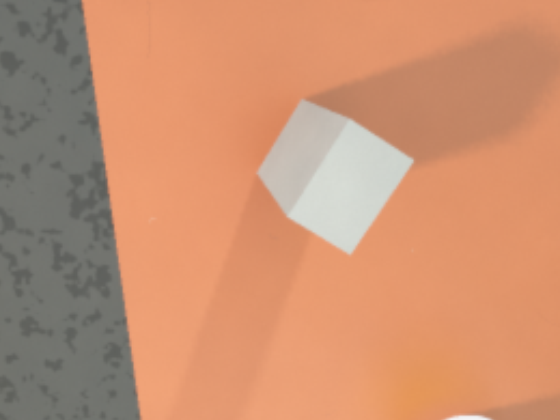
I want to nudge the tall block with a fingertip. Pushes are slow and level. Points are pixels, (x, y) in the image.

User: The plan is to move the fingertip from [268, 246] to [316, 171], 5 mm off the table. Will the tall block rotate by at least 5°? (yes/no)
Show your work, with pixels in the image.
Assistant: In the image, it goes mostly up.
The center of mass is at [323, 167]. Projected to the push's height, it's at [305, 153].
The push's line passes right of the center of mass.
Pushing up, right of the center of mass, turns it counterclockwise.
Answer: yes
